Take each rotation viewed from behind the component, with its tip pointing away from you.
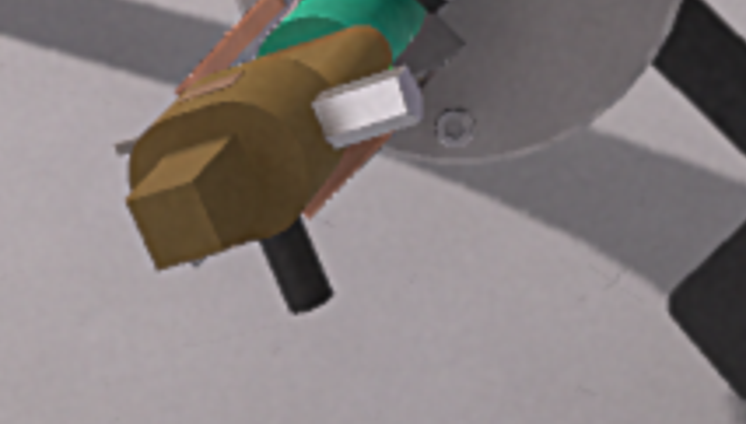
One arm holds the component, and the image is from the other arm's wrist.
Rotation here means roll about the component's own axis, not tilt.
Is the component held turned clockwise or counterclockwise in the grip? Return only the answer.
counterclockwise
